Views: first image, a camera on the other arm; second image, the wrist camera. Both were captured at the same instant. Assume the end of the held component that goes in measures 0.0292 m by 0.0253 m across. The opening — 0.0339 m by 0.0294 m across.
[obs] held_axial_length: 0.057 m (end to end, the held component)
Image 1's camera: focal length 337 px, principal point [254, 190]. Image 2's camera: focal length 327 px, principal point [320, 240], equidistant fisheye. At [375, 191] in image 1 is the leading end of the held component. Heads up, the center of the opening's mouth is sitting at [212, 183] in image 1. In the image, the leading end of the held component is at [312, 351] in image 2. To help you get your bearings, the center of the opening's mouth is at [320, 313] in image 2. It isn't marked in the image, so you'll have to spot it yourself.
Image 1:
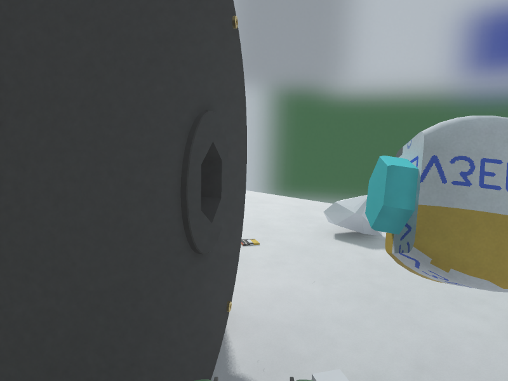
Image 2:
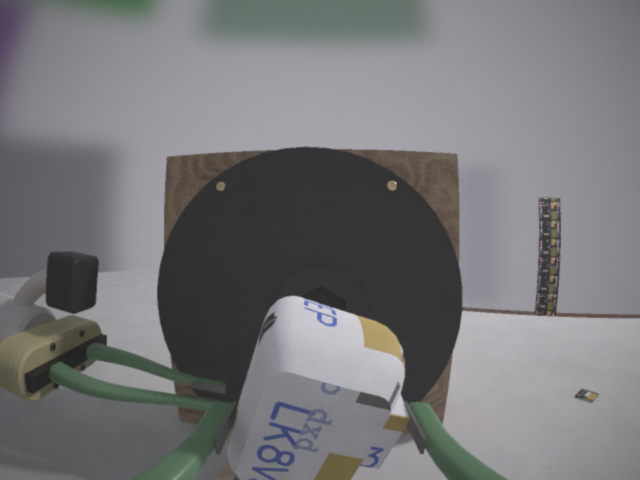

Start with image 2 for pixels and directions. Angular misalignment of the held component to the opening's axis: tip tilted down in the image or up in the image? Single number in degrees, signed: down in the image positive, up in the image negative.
-7
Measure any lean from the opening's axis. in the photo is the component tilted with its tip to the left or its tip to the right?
left
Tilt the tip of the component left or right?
Right
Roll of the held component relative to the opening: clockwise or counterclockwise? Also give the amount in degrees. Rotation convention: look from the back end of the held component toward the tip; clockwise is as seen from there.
clockwise, 19 degrees
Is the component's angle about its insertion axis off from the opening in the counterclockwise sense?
No.
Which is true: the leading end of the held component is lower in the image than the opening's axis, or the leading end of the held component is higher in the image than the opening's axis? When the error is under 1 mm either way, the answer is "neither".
neither
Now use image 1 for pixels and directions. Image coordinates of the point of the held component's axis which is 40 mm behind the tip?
[486, 209]
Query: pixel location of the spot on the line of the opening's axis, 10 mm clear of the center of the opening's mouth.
[236, 184]
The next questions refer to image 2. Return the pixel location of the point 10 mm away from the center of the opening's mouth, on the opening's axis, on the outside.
[319, 318]
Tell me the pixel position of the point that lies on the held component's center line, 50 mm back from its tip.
[308, 432]
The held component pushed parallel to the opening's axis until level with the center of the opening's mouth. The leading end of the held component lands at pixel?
[319, 313]
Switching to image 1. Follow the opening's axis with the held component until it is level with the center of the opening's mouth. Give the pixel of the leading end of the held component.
[211, 183]
